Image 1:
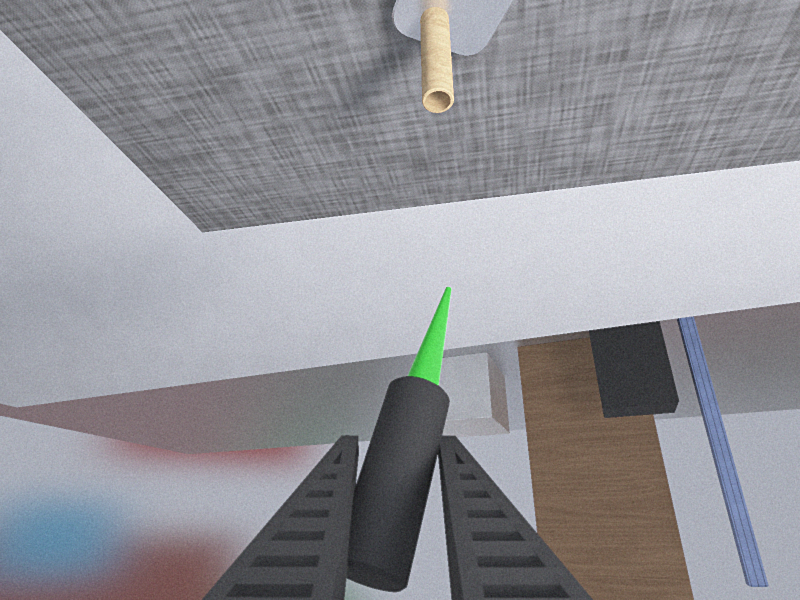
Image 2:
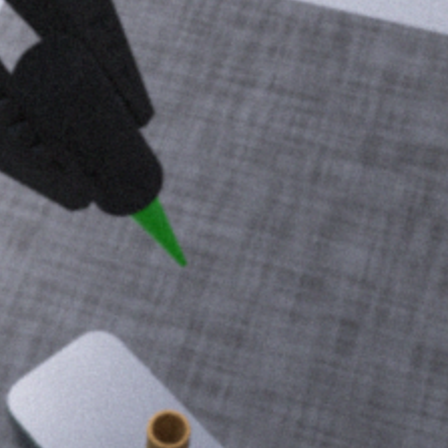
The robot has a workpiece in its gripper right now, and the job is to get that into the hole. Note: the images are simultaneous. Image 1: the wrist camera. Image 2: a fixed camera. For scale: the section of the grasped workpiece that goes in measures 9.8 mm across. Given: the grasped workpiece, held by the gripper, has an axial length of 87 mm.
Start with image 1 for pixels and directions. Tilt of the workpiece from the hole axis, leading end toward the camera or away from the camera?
Away

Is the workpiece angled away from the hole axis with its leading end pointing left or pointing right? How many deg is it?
Right, 13°

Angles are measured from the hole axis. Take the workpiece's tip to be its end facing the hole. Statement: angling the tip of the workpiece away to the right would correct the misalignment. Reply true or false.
false

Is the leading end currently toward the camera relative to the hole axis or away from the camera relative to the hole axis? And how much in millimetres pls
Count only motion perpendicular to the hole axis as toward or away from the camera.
0 mm
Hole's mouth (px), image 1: (437, 101)
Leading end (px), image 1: (448, 288)
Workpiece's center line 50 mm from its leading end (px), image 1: (410, 424)
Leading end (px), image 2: (183, 263)
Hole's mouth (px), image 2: (168, 428)
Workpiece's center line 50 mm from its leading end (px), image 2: (113, 162)
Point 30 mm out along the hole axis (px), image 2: (173, 377)
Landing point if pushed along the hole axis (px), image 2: (169, 426)
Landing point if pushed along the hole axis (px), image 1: (440, 100)

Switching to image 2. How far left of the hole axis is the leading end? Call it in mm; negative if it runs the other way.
0

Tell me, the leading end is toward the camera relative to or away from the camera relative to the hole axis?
Away

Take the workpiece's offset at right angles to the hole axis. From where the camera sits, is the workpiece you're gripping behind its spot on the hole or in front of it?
Behind
